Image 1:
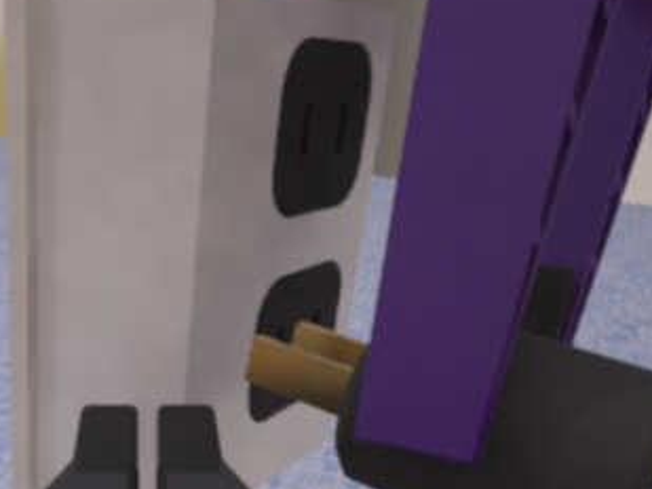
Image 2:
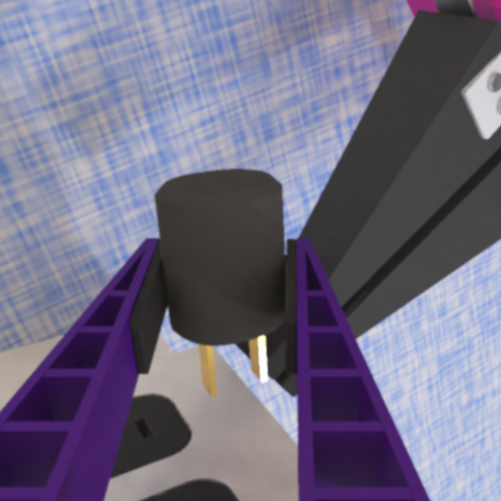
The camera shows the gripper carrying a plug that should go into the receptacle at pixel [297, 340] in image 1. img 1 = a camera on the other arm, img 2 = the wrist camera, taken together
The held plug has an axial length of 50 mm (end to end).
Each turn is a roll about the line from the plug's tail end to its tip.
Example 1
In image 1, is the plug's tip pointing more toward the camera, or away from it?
away
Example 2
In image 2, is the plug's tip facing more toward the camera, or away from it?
away
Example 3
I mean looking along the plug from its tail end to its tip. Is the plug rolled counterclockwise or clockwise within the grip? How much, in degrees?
26° counterclockwise
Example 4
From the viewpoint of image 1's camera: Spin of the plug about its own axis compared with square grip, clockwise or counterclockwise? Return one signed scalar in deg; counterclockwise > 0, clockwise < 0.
26
